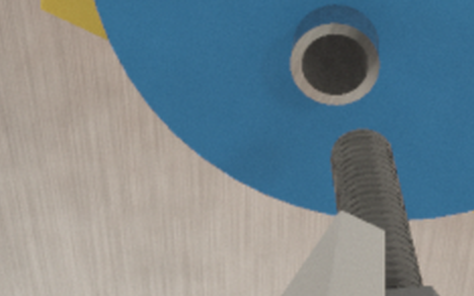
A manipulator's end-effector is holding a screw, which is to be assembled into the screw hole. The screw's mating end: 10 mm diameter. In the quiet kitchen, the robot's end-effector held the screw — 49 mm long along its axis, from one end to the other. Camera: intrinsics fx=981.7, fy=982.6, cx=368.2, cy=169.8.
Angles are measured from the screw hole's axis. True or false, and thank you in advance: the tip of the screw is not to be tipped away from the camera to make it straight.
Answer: False
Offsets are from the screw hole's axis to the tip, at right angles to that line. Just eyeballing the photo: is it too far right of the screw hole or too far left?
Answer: It's too far right.
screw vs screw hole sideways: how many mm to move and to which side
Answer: 4.6 mm, left
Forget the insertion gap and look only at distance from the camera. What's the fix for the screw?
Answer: Move it toward the camera.
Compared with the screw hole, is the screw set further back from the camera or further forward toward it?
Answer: Further back
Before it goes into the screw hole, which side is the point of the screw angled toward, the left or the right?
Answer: It's angled toward the left.
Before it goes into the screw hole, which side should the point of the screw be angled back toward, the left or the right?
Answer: It should be angled back toward the right.
